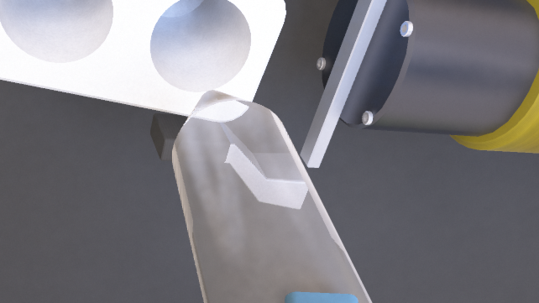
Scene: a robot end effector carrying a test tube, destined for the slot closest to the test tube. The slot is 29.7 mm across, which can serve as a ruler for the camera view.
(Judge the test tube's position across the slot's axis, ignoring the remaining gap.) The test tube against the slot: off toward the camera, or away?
away
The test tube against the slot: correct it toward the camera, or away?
toward the camera
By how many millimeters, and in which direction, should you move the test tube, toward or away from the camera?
2 mm toward the camera
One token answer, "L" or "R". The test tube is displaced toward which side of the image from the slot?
L
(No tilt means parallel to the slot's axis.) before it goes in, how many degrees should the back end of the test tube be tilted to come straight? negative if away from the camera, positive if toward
-2°
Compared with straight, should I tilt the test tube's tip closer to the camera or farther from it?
Closer to the camera.
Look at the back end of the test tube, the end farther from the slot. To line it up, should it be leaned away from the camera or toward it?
Away
